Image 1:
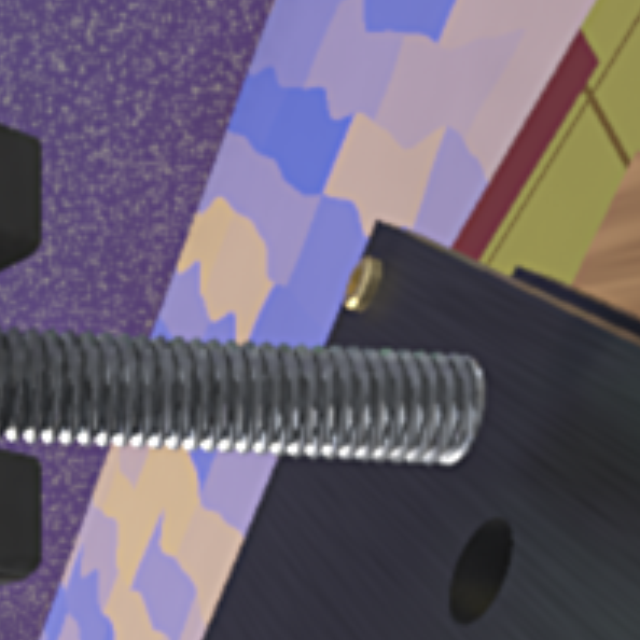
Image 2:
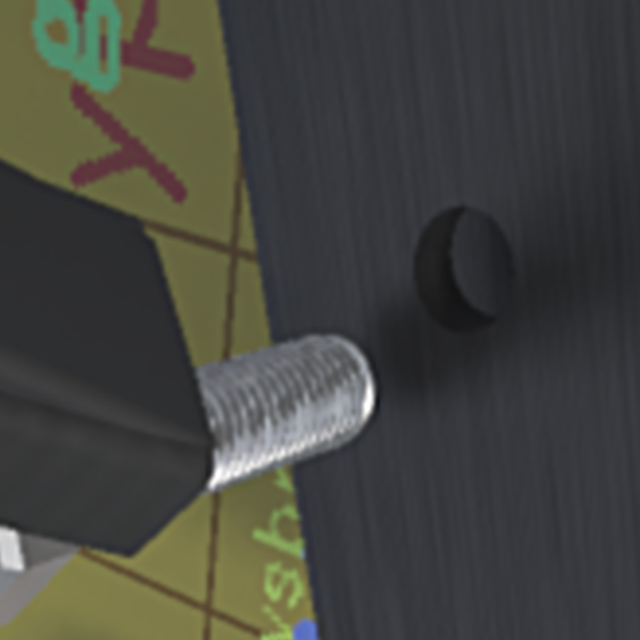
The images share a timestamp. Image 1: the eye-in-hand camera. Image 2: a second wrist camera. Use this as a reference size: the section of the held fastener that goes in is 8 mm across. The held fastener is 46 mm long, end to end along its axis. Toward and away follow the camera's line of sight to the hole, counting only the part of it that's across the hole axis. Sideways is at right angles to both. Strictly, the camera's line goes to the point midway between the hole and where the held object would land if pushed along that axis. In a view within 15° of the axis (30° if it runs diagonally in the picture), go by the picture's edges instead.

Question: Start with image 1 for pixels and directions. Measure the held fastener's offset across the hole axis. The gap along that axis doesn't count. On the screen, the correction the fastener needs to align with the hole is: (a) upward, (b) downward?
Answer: (b) downward
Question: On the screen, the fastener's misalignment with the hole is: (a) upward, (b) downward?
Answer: (a) upward
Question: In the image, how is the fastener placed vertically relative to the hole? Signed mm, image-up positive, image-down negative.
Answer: +11 mm
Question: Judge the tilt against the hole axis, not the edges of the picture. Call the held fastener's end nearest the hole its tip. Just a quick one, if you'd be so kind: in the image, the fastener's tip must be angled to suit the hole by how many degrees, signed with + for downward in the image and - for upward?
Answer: +12.1°
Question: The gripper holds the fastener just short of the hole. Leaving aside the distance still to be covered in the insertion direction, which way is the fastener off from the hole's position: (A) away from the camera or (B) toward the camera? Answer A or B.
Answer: A
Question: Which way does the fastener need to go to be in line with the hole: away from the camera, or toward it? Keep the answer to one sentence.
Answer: It needs to go toward the camera.
